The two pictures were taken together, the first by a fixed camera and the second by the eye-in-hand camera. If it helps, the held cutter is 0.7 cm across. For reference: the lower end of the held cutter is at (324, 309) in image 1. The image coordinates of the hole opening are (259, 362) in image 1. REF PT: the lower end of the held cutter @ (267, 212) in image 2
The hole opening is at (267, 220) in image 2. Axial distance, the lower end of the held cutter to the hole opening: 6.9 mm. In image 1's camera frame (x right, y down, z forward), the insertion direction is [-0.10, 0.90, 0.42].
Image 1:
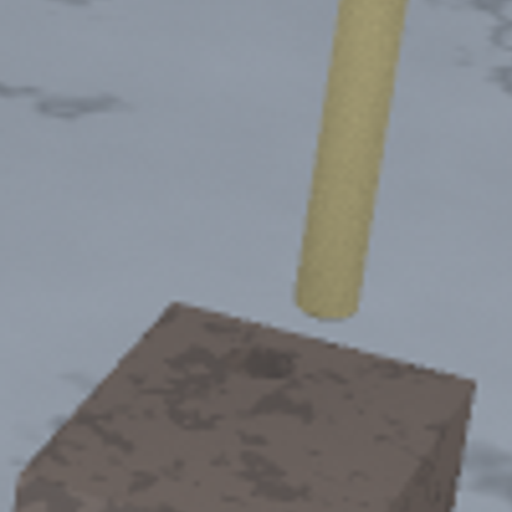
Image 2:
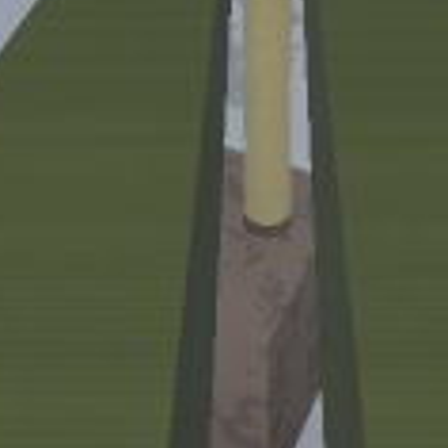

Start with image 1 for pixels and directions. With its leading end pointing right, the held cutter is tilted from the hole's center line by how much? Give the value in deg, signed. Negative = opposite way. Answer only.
0
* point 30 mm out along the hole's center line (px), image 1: (298, 104)
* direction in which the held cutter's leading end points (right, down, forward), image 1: [-0.10, 0.90, 0.42]
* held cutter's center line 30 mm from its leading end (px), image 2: (267, 39)
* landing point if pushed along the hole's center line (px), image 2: (267, 249)
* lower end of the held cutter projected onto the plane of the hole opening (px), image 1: (315, 367)
